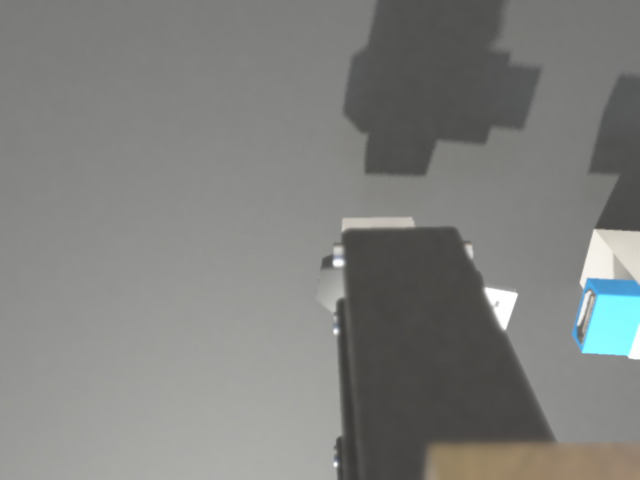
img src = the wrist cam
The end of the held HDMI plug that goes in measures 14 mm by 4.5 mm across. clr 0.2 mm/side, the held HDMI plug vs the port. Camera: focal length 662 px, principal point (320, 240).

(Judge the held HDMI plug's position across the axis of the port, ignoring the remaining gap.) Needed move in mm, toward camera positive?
-3.3 mm
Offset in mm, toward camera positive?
3.3 mm
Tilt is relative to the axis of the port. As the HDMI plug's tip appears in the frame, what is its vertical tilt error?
Tip tilted down
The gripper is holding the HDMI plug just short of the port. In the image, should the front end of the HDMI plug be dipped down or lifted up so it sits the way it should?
up
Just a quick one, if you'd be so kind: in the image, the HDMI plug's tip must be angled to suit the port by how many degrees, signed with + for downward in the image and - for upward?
-7°
